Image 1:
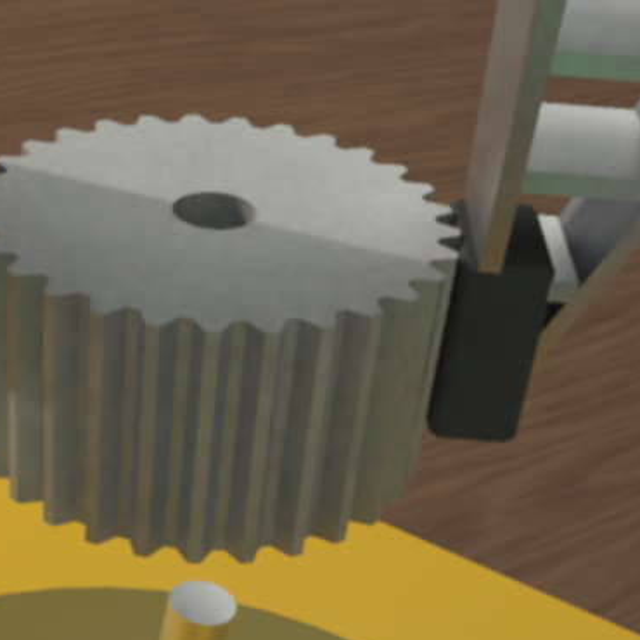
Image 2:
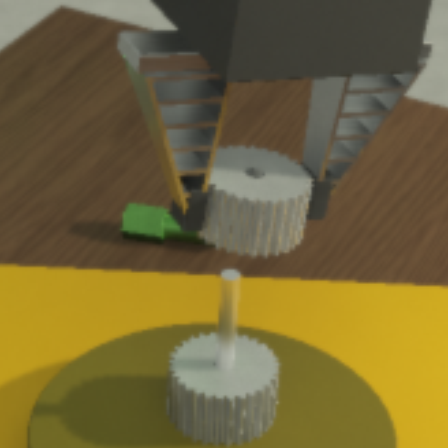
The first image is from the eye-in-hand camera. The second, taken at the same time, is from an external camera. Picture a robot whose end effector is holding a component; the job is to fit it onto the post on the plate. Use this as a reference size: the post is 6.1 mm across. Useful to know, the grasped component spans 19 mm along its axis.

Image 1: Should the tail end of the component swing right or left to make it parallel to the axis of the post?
Right
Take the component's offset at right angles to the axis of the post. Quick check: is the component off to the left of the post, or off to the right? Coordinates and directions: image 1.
It's off to the left.
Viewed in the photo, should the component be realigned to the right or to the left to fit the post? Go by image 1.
Right
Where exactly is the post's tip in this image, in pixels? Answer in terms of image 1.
(202, 602)
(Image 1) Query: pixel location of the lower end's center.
(197, 427)
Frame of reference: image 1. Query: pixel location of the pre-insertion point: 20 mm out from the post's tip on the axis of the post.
(246, 415)
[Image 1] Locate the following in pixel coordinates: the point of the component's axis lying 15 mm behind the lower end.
(210, 259)
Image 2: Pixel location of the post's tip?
(230, 274)
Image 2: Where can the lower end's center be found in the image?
(245, 226)
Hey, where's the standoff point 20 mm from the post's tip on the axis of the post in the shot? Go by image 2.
(234, 221)
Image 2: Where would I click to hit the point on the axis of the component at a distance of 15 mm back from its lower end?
(253, 184)
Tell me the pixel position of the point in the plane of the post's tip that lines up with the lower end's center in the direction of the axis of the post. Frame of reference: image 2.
(241, 273)
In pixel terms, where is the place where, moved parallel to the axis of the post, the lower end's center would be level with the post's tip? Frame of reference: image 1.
(162, 591)
